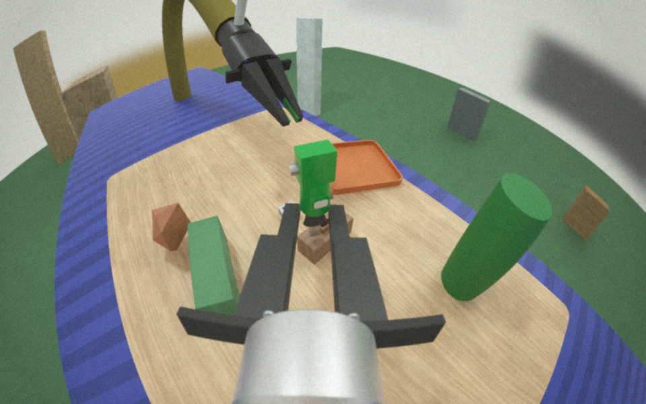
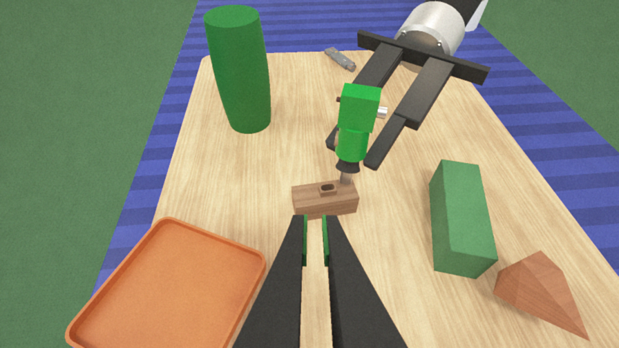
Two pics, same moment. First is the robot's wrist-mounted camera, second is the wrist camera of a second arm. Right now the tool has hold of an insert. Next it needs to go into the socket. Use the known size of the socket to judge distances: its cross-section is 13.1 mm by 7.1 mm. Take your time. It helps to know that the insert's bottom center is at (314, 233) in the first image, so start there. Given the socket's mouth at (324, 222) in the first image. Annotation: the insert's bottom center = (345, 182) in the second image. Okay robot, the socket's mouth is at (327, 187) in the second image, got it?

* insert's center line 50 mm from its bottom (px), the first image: (315, 197)
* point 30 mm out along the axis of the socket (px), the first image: (325, 201)
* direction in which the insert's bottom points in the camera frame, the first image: [-0.01, 0.70, 0.72]
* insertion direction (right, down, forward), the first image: [-0.01, 0.71, 0.70]
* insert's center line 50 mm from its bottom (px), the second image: (352, 142)
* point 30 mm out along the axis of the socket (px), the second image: (329, 165)
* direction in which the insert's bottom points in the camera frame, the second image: [-0.03, 0.66, 0.75]
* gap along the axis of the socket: 0 mm
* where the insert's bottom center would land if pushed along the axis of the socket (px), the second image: (345, 182)
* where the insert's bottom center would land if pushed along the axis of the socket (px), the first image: (314, 233)
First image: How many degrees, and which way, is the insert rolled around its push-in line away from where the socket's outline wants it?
24.5° clockwise.
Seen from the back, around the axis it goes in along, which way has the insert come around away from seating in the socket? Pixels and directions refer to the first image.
Clockwise
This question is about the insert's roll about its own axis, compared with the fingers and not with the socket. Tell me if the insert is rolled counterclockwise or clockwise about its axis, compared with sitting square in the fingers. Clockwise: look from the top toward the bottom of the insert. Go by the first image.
counterclockwise
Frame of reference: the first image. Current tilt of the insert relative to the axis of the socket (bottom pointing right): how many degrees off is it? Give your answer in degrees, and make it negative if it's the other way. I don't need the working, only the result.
0.1
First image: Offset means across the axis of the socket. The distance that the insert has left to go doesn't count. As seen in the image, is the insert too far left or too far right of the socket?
Too far left
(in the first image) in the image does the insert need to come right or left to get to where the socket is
right
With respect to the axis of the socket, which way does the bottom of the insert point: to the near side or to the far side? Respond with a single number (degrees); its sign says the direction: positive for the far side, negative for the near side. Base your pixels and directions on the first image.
1.3
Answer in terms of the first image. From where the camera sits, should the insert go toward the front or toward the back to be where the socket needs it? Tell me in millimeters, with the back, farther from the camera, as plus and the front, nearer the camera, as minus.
+15 mm
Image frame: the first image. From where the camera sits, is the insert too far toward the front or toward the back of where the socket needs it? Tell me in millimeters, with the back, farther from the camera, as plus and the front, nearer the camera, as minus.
-15 mm
